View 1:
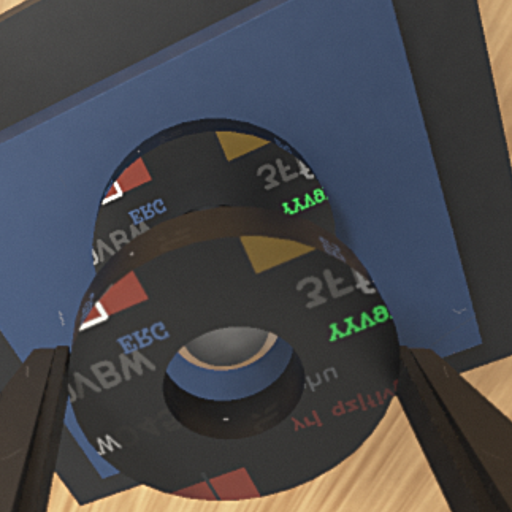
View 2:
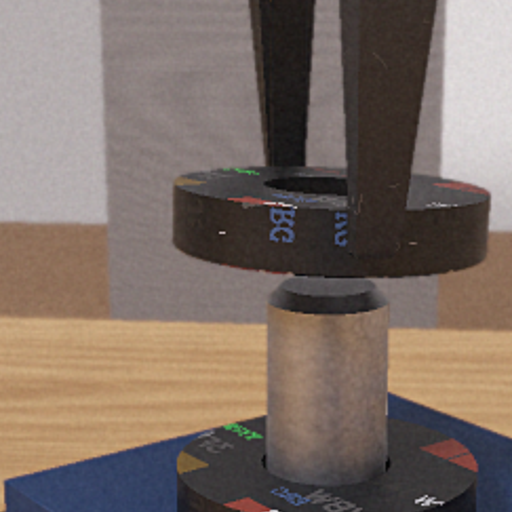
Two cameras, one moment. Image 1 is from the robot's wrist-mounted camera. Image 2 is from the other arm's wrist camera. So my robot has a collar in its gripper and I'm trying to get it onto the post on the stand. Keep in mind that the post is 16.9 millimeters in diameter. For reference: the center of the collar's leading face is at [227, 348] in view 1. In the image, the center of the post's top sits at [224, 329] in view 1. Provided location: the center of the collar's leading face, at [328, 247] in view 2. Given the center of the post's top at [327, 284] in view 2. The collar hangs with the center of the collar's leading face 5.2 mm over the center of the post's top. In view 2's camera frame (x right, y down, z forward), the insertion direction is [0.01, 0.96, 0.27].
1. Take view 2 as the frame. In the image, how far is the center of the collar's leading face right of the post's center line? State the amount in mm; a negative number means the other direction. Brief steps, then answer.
Leading end at [328, 247], post at [327, 284]
Gap along the axis ≈ 5.2 mm
Pushed straight on, it lands at [328, 284]
Its miss has a component of 0.3 px right
Scale that way ≈ 7.37 px/mm
Offset = 0.3 / 7.37 = 0.0 mm
=> 0.0
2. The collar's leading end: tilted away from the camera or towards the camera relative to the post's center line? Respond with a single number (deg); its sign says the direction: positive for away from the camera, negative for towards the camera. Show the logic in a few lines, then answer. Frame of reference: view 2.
If it were straight, the collar would be seen about 78° from end-on
It's seen about 80° from end-on
Its back end leans 80 - 78 = 2° away from the camera, so its leading end points towards the camera
=> -2
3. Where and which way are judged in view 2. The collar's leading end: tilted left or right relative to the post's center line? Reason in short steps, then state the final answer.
Leading end at [328, 247]
10 mm back along its center line: [332, 173]
If it were straight, that would be at [329, 173]
The difference has a component of 2.8 px right
At about 7.53 px/mm, that's 2.8 / 7.53 = 0.4 mm
Its back end leans asin(0.4 / 10) = 2° that way, so its leading end points left
=> Left
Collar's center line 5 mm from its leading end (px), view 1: [231, 370]
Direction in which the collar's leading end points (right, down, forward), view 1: [-0.03, -0.58, 0.82]
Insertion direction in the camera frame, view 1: [0.00, -0.54, 0.84]
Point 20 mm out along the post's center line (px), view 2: [329, 137]
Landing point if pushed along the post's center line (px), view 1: [224, 329]
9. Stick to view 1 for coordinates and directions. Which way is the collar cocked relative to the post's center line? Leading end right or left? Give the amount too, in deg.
Left, 1°
